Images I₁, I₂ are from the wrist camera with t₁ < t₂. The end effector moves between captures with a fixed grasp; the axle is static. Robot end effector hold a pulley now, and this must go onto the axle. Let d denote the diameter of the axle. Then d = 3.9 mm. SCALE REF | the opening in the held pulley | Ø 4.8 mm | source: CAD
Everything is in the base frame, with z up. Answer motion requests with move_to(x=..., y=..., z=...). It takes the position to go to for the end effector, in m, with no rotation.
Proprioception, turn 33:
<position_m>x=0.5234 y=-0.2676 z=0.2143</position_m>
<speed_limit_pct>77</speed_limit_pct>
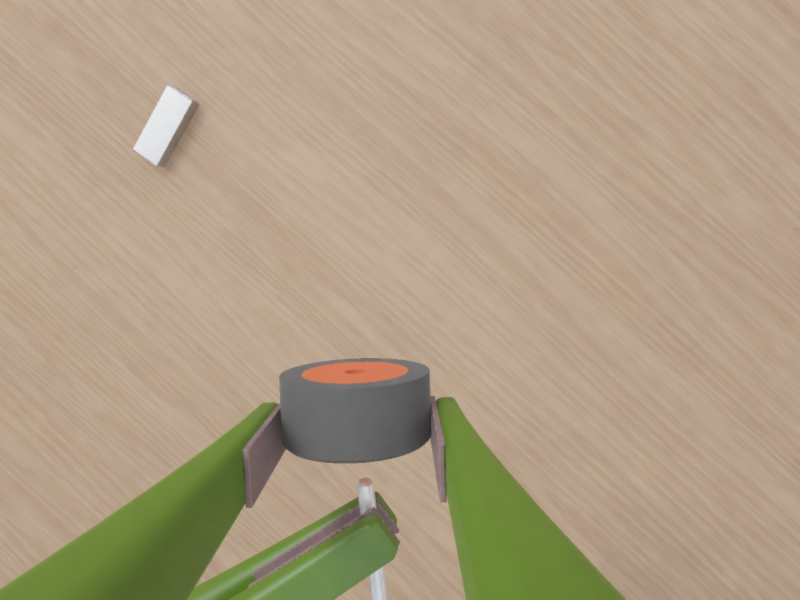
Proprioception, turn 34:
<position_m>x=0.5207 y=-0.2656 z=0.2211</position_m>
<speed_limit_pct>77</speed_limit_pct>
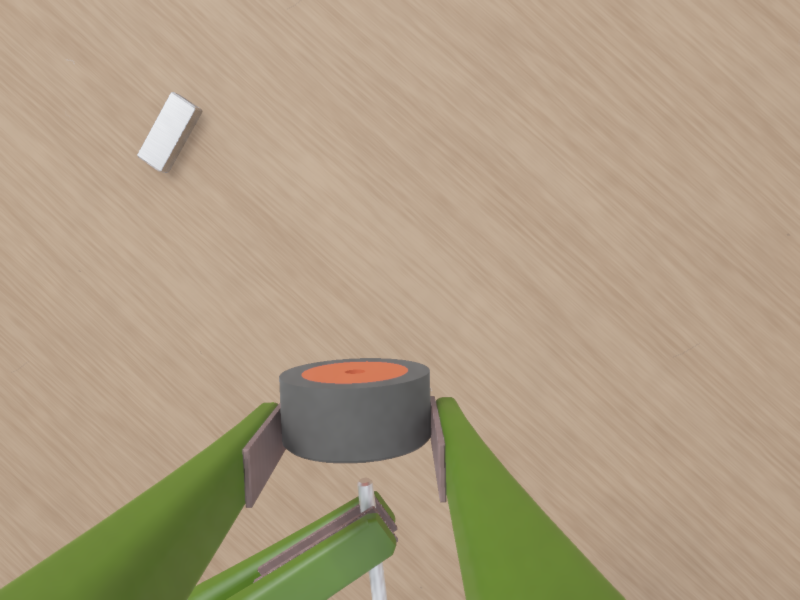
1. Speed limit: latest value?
77%
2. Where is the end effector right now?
x=0.5207 y=-0.2656 z=0.2211
